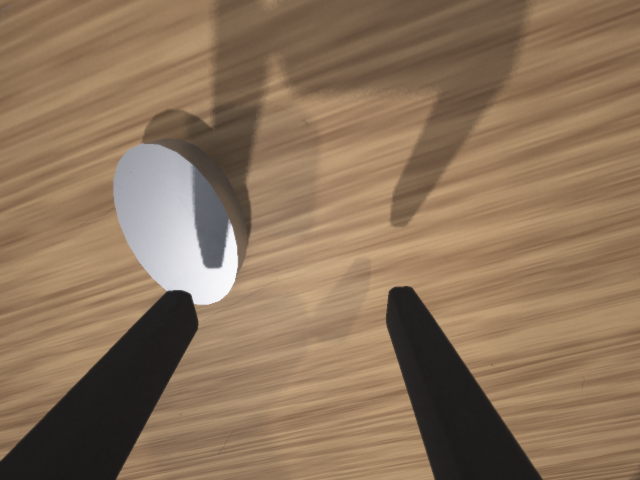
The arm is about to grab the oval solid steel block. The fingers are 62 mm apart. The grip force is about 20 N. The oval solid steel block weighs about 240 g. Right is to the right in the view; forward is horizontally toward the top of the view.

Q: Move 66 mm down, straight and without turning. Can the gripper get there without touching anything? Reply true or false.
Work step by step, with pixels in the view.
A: Path of the gripper's tip: [291, 307] to [301, 228]
Height above the table: 35 mm to -31 mm
After 19 mm, a finger hits the oval solid steel block at [198, 265].
Answer: false

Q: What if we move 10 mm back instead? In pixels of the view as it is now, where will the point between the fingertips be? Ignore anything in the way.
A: [292, 330]

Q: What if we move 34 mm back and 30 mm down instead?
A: [299, 324]

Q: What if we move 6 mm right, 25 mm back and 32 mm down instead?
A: [312, 307]

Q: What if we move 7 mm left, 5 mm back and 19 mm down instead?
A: [278, 285]

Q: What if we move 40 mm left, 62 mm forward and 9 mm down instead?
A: [125, 91]

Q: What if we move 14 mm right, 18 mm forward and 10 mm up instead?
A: [337, 276]

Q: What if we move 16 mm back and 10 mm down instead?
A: [295, 324]
